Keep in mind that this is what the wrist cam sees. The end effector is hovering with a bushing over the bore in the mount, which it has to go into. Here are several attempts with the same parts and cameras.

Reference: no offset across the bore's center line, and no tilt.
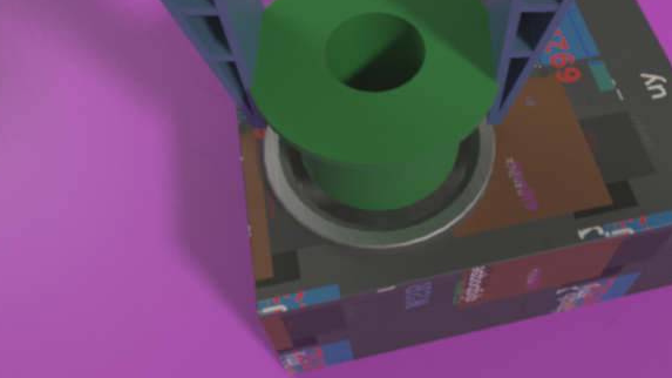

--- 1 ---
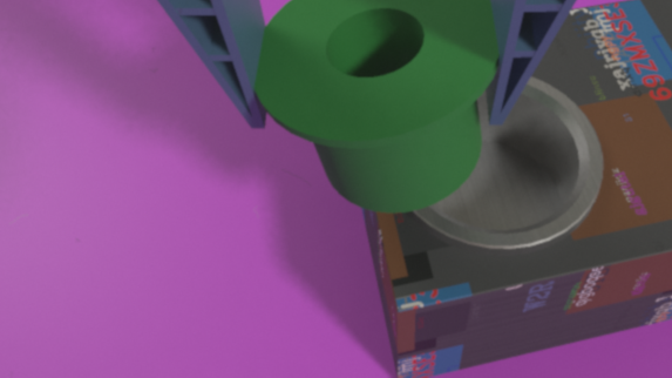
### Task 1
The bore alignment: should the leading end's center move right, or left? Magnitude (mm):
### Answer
Right, 21.4 mm
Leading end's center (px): x=401, y=144
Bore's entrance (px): x=494, y=149
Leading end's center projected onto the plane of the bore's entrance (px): x=401, y=173
